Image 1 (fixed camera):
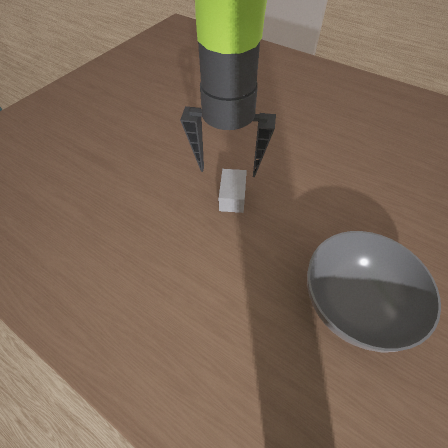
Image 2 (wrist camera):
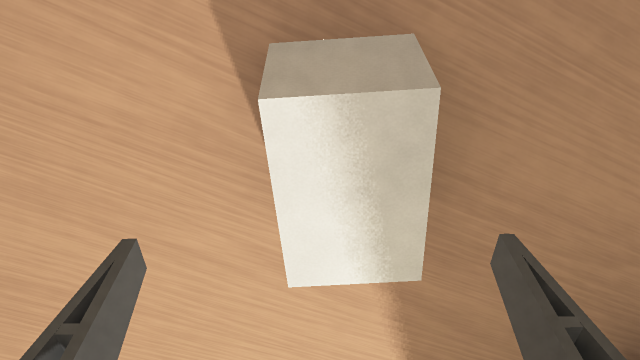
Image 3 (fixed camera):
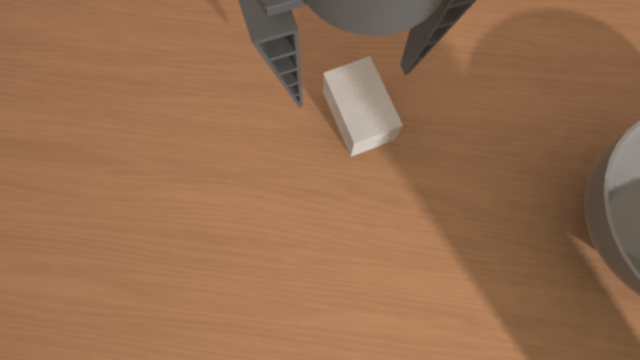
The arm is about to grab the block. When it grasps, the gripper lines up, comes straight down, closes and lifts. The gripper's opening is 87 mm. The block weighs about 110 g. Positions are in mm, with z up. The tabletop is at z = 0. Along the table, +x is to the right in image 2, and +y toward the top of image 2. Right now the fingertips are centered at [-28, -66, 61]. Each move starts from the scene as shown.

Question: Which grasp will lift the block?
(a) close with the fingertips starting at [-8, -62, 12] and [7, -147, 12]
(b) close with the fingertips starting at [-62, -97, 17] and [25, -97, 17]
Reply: (b)

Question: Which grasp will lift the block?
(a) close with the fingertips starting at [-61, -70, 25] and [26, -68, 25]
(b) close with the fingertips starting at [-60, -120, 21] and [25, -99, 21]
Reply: (a)

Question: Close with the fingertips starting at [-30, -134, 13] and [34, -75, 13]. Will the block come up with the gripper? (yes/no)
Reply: no

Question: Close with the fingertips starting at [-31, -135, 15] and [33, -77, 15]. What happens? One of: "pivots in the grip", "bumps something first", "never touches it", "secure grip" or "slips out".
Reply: slips out

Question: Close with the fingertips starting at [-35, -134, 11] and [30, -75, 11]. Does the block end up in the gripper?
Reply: No.

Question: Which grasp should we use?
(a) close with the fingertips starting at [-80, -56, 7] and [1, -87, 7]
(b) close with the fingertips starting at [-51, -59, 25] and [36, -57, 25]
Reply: (b)

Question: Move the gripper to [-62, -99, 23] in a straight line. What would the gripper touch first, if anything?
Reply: The block

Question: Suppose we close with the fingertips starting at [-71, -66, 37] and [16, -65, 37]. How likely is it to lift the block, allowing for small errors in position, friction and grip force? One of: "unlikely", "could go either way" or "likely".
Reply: could go either way

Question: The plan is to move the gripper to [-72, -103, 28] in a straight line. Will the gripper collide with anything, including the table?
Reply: Yes.

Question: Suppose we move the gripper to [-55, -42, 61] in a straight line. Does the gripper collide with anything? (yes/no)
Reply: no
